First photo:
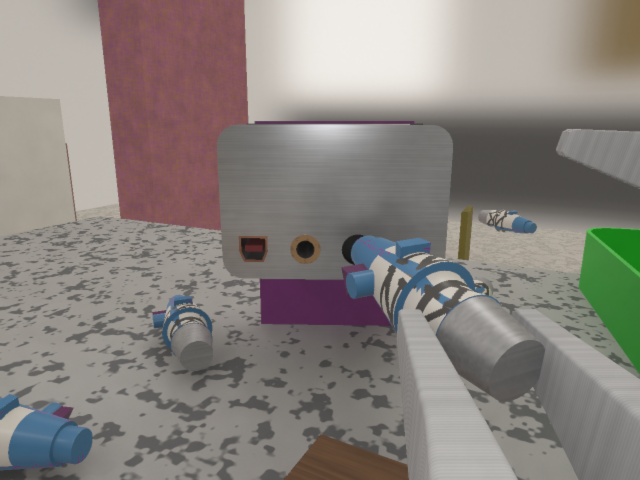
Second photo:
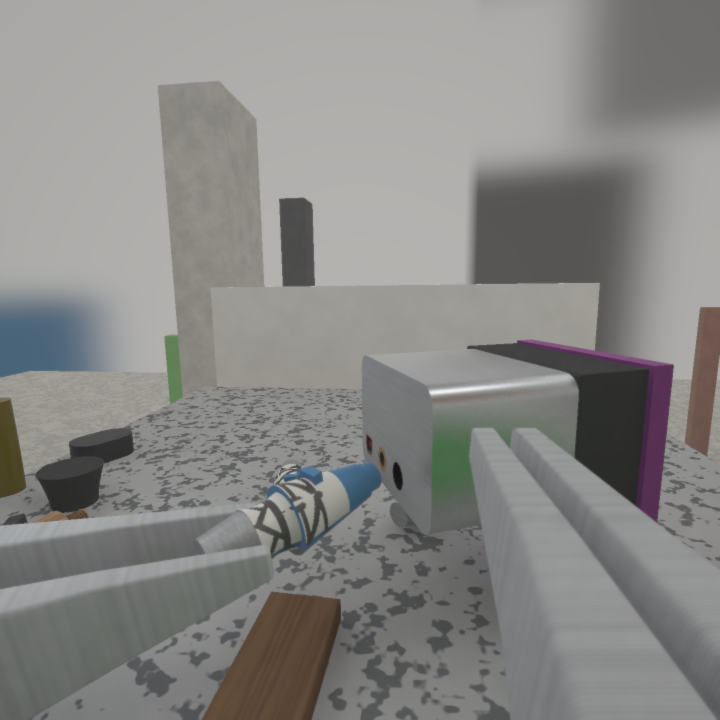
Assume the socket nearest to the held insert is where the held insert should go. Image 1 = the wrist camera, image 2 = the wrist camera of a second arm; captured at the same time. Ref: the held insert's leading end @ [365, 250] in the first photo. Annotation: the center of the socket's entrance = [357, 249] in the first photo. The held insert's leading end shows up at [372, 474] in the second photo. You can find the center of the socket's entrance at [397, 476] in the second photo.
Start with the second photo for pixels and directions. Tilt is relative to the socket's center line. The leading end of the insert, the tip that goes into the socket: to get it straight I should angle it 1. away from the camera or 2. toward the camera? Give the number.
2
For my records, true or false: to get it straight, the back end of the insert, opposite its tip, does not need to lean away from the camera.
False
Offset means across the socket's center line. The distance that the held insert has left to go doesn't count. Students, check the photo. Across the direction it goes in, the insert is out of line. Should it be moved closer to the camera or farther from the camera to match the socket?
Farther
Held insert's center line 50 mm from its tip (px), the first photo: [460, 325]
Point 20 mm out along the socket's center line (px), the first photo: [360, 266]
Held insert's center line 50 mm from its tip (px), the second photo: [259, 534]
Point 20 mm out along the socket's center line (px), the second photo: [350, 482]
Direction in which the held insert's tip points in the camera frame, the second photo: [0.76, -0.23, 0.61]
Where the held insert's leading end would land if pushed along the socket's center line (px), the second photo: [399, 471]
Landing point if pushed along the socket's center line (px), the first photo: [363, 242]
